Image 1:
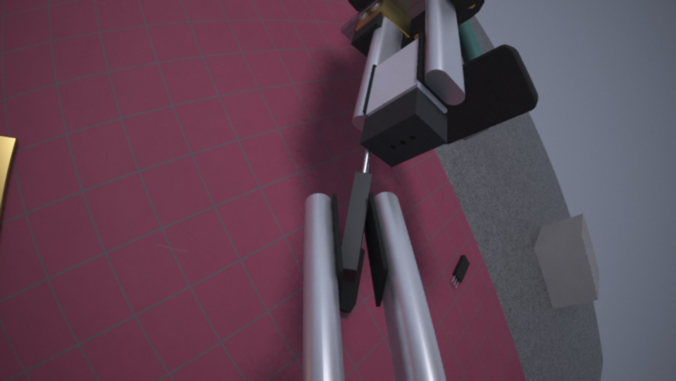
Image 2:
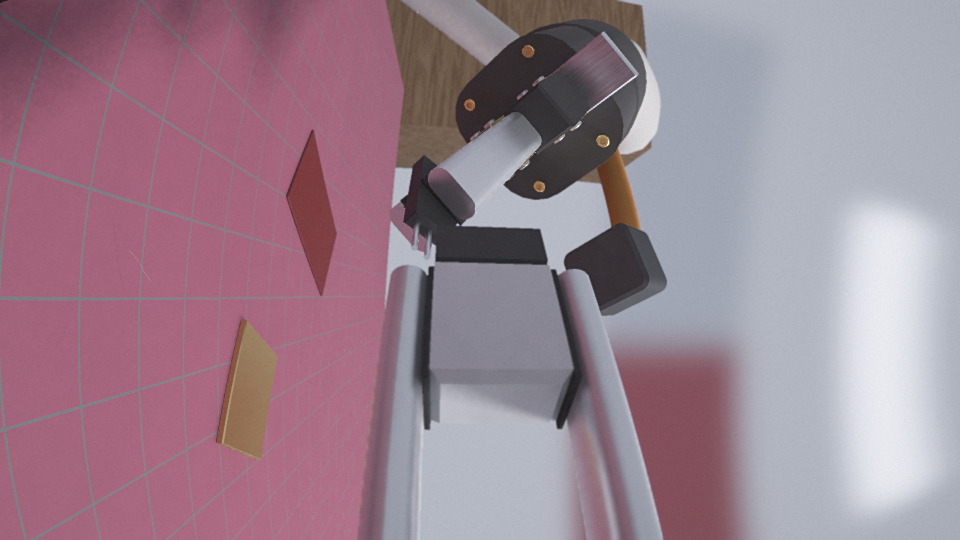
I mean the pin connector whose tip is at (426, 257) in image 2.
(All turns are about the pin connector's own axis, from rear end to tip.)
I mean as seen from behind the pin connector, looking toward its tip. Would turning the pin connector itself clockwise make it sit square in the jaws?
Yes
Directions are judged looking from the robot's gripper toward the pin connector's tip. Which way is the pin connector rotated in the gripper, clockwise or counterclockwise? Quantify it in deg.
4° counterclockwise
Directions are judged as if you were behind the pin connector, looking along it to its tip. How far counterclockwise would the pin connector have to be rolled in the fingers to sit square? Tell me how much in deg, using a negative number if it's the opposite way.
-4
